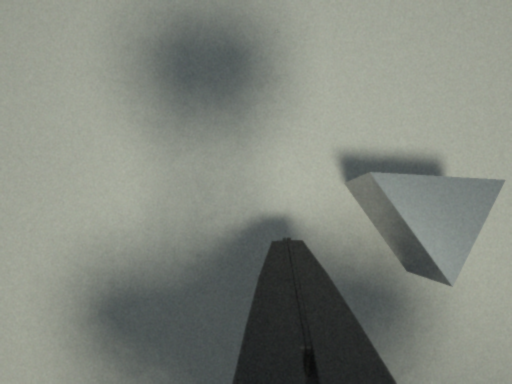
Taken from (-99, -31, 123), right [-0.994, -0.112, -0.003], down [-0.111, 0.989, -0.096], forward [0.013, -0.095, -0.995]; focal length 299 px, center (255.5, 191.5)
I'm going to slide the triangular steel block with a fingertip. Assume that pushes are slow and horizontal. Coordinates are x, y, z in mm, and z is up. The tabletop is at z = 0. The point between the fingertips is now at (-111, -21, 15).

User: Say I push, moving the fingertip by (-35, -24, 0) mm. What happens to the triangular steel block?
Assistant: It slides, and turns clockwise by about 20° (seen from above).

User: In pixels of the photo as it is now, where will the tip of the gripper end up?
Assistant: (388, 198)

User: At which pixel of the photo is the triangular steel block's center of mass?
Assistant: (418, 213)
